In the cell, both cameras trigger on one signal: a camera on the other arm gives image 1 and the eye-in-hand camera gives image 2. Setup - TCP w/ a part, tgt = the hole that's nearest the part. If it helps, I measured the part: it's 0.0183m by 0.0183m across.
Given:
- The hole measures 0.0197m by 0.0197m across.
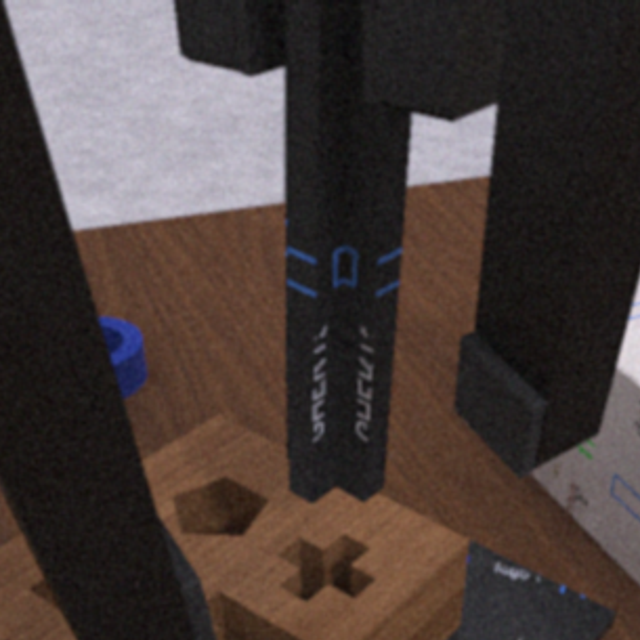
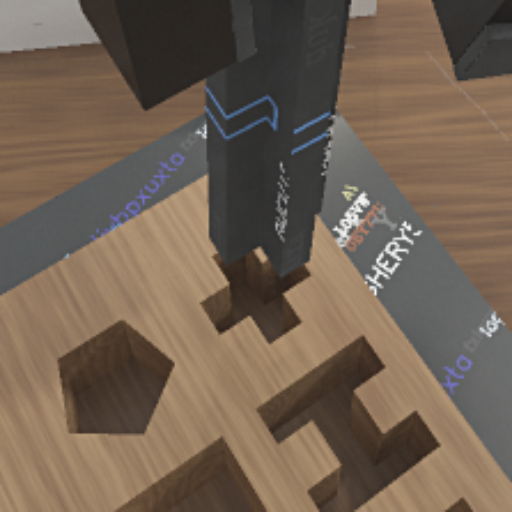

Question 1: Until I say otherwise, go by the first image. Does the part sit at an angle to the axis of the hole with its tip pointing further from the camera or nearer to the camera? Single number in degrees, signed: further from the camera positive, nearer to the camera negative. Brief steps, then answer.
Tip at (334,473)
50 mm back along its center line: (343,209)
If it were straight, that would be at (332,205)
The difference has a component of 4.3 px nearer to the camera
At about 2.71 px/mm, that's 4.3 / 2.71 = 1.6 mm
Its tail end leans asin(1.6 / 50) = 2° that way, so its tip points further from the camera
So: 2

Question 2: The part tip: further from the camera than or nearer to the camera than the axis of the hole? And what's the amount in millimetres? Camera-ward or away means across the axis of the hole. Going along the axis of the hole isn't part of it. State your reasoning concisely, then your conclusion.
The first image: tip at (334,473), hole at (325,566)
The second image: tip at (265,224), hole at (256,288)
Let g be the gap along the axis, d the offset away from the first image's camera, and s the offset to the right in the first image
s ≈ 1.9 mm
In the first image it looks 16.8 mm out along the axis: 0.74 g + 0.68 d = 16.8
In the second image it looks 2.2 mm across the axis (right is positive): -0.94 d + 0.35 s = 2.2
Solving: g = 24.2 mm, d = -1.6 mm
So: 1.6 mm nearer

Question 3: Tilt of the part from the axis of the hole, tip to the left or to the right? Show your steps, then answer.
Tip at (334,473)
50 mm back along its center line: (343,209)
If it were straight, that would be at (332,205)
The difference has a component of 11.2 px to the right
At about 6.77 px/mm, that's 11.2 / 6.77 = 1.7 mm
Its tail end leans asin(1.7 / 50) = 2° that way, so its tip points to the left
So: left

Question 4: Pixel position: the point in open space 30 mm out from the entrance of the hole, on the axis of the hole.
(323,441)

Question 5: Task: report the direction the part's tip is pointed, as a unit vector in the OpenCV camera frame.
[-0.06, 0.76, 0.65]

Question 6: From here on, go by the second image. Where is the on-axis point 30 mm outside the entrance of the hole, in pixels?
(252,217)

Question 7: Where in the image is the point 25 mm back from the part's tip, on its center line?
(270,149)

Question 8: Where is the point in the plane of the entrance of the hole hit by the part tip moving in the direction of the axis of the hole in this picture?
(267,281)

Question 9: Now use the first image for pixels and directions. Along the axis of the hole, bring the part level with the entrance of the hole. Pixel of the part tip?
(335,572)
